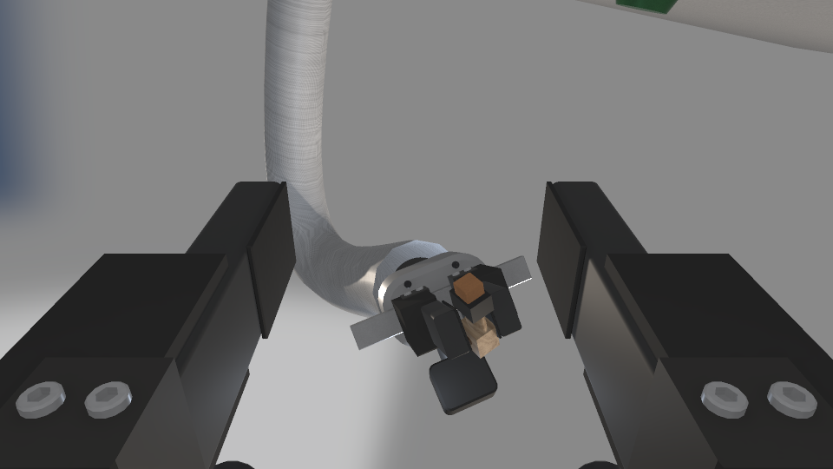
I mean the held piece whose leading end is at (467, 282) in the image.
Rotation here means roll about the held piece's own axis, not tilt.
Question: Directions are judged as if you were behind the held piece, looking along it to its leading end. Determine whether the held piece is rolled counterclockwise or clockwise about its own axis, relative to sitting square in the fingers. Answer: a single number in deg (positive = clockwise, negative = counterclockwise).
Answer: 14
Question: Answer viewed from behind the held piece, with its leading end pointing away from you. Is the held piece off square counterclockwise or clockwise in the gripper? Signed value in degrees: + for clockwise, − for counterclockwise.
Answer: 14
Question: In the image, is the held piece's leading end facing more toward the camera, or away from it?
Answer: Toward
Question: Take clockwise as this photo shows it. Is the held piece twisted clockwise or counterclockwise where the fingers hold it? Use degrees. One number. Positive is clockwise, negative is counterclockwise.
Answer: -14
